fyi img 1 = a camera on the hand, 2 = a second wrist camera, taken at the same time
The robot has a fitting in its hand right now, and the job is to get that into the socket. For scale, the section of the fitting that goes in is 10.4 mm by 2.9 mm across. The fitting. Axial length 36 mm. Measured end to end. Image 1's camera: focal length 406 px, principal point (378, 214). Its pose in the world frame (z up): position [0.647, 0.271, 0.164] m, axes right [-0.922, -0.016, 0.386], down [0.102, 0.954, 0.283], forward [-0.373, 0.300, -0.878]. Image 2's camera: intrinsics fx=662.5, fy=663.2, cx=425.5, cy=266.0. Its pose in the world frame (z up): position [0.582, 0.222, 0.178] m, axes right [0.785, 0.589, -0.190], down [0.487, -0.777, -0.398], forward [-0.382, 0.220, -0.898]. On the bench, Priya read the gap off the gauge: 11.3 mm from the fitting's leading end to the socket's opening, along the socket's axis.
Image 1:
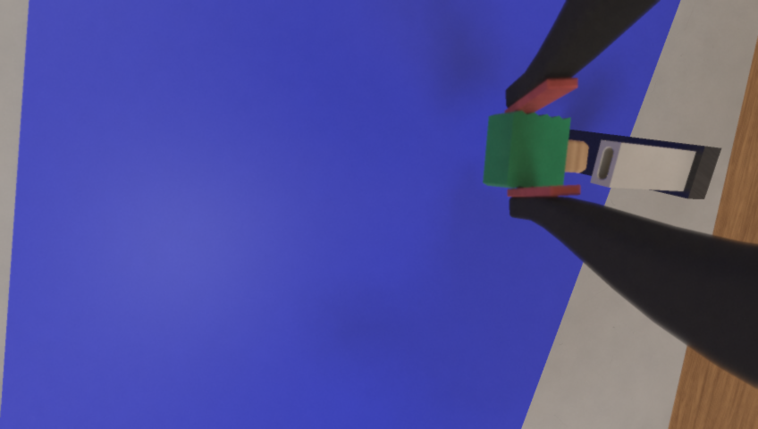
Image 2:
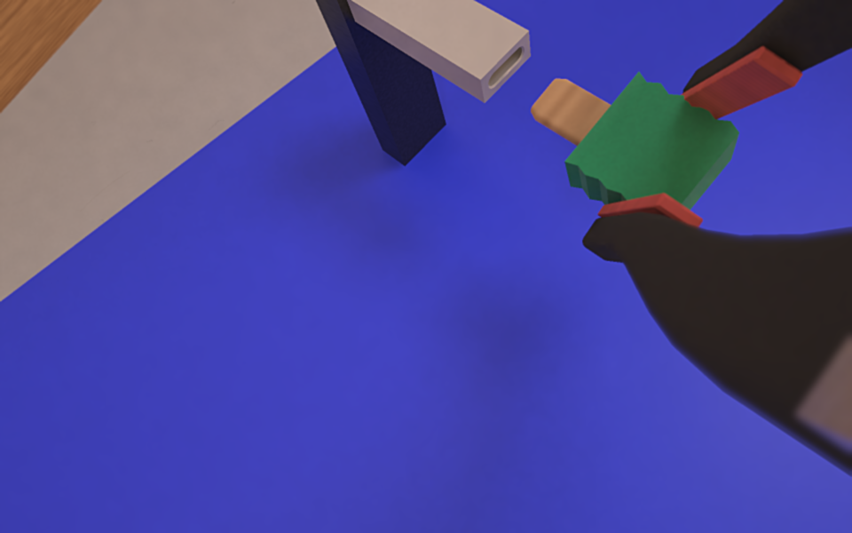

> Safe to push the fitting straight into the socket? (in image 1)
No. Turn the fitting 9° clockwise, as seen from its back end. Move the fitting 1 mm down in the image and 1 mm away from the camera. Then push it straight in.
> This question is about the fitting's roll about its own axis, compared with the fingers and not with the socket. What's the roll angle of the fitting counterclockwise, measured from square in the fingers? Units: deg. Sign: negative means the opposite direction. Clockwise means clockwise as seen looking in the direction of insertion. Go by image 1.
-6
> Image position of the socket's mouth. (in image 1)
(605, 163)
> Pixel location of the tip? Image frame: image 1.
(584, 157)
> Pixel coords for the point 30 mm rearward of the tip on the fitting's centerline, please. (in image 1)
(513, 151)
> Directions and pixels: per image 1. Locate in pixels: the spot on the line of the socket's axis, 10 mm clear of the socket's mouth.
(584, 161)
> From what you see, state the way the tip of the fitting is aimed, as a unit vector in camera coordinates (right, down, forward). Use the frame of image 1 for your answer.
[0.92, 0.01, 0.40]
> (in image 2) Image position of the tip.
(544, 95)
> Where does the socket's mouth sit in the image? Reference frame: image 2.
(506, 67)
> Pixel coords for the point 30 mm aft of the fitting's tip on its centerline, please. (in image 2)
(671, 172)
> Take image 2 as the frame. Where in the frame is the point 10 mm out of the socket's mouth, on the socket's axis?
(543, 89)
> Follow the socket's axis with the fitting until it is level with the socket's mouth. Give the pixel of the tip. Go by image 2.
(501, 70)
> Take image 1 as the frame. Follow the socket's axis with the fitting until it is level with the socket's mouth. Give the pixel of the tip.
(607, 159)
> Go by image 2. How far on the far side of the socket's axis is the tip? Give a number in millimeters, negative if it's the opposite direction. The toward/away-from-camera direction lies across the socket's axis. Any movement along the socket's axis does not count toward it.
-1
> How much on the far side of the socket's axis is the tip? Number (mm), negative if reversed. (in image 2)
-1
